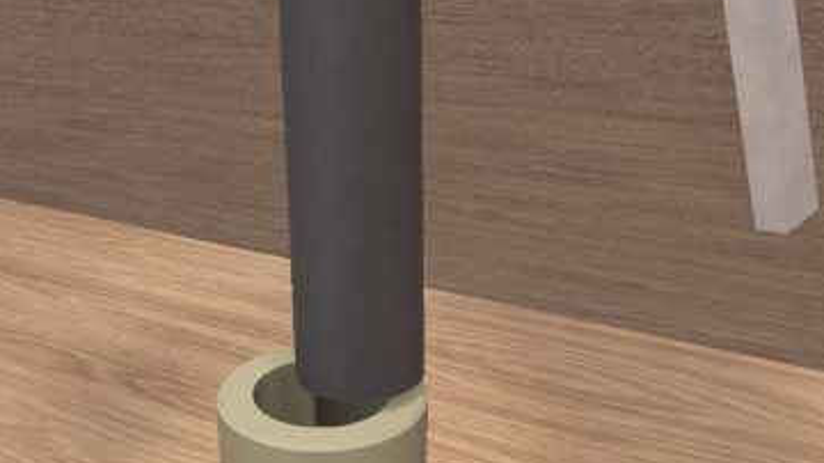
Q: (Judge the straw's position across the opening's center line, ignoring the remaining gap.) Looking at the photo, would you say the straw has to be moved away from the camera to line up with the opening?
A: No

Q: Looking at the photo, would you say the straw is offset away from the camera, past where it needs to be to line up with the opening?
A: Yes

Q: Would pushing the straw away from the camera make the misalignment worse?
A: Yes

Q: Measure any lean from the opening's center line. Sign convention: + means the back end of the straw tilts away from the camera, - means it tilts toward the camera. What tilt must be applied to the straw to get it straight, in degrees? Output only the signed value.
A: -3

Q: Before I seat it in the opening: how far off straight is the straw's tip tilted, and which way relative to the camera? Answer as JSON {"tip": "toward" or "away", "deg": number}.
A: {"tip": "toward", "deg": 3}

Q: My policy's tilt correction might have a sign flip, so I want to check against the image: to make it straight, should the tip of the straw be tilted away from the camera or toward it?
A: The tip should be tilted away from the camera.

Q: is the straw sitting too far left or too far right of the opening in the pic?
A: too far right

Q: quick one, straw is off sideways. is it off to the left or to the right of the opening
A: to the right

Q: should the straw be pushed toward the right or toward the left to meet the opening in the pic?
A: toward the left
